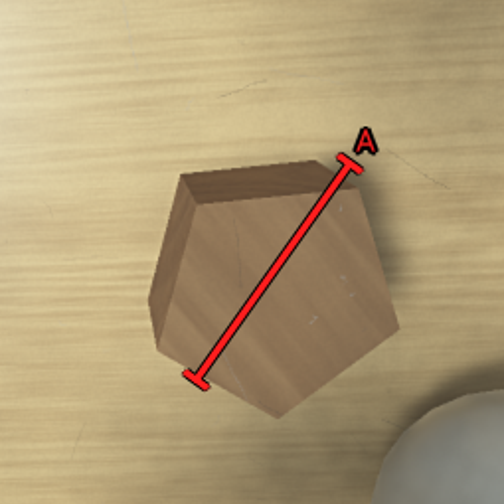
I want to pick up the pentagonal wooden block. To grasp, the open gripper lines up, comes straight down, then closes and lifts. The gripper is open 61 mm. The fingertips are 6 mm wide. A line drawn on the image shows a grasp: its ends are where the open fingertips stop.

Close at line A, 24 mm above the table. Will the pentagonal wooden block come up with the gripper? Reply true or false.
true
